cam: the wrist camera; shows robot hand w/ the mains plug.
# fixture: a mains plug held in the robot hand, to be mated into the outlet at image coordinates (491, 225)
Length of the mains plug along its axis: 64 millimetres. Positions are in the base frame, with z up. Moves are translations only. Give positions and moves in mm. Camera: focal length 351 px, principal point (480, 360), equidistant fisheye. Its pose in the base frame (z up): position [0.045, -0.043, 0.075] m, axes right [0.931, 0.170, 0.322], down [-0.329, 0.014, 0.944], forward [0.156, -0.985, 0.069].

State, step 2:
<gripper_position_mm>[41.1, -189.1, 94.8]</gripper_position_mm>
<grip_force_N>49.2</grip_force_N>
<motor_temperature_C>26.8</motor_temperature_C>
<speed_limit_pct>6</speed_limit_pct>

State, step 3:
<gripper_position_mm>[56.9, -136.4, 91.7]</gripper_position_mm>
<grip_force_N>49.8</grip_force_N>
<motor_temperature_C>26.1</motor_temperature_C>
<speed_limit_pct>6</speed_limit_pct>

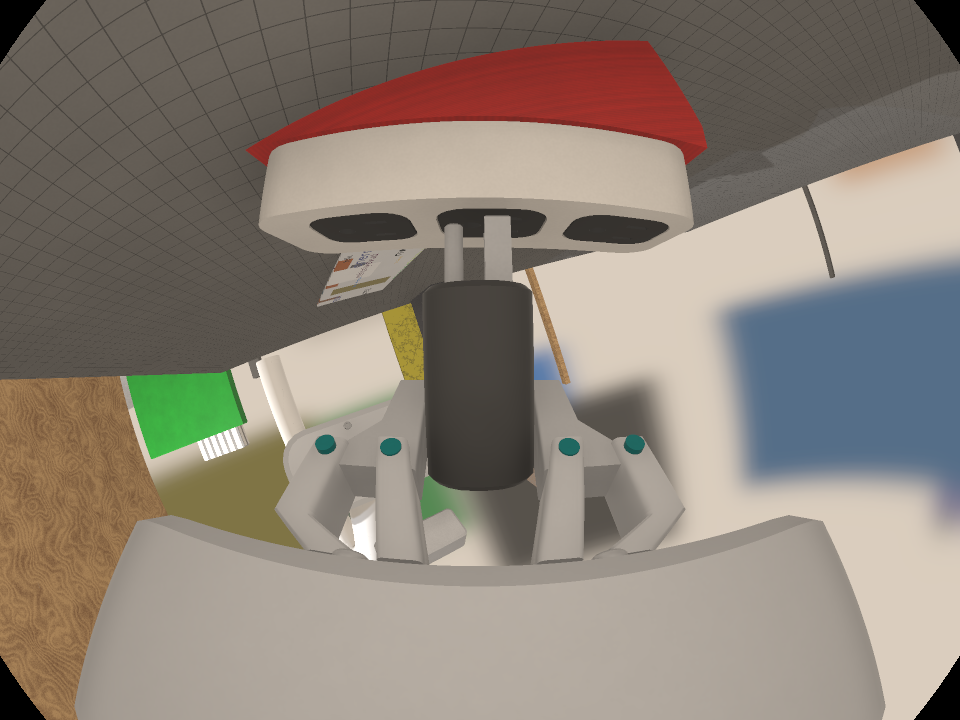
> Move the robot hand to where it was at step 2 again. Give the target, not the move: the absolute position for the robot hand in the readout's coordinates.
[41.1, -189.1, 94.8]
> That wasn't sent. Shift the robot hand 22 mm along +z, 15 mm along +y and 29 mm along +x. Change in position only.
[29.0, 15.0, 22.0]
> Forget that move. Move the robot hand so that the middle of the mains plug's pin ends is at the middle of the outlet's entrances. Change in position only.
[7.9, -12.6, -2.8]
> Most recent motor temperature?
26.1 C
